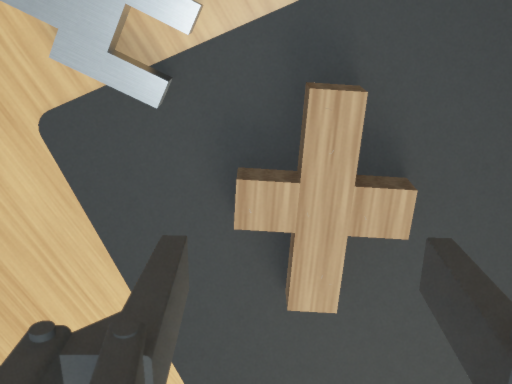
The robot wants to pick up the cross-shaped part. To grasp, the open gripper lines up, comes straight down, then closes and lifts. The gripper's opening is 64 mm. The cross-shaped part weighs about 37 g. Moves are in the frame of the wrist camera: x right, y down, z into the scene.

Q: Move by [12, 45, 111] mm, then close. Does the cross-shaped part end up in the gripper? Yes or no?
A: No

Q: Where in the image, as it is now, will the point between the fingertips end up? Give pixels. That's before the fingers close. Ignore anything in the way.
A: [308, 323]

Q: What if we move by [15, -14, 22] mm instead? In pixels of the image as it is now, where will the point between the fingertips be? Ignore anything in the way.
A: [347, 210]
